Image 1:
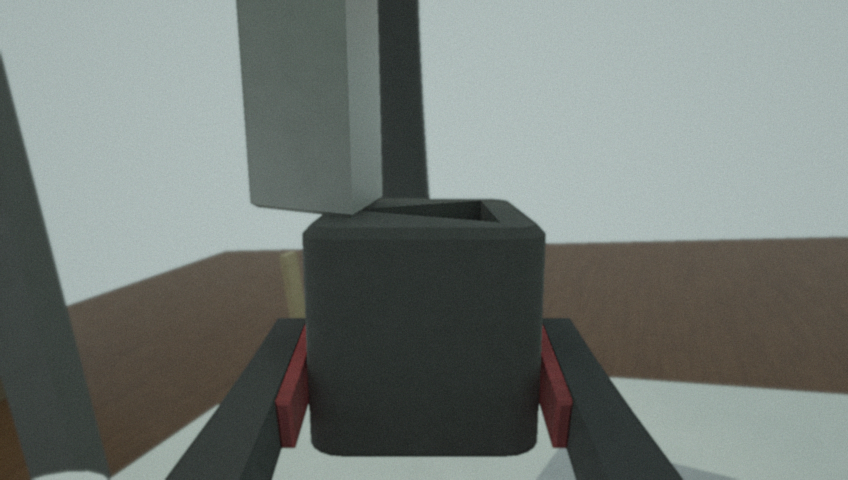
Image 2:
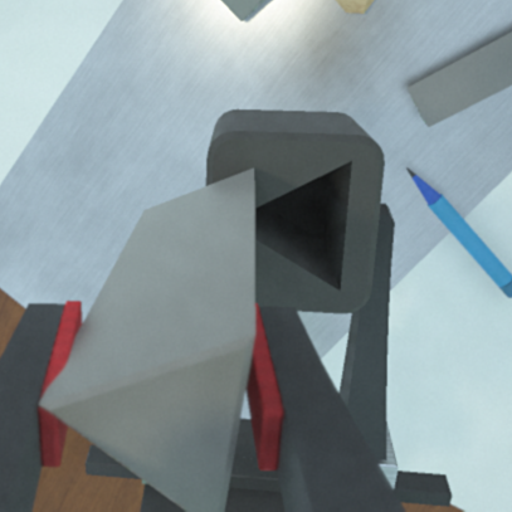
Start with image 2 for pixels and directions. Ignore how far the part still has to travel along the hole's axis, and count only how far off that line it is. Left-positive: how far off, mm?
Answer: 21.2 mm

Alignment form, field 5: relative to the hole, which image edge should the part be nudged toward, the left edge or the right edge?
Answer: Right edge

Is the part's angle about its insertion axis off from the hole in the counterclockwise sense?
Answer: No.

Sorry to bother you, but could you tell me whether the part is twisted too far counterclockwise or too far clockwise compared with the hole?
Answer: Clockwise

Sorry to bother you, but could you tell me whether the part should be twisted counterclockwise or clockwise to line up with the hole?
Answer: Counterclockwise

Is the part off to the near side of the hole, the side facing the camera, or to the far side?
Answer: near

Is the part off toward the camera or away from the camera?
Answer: toward the camera
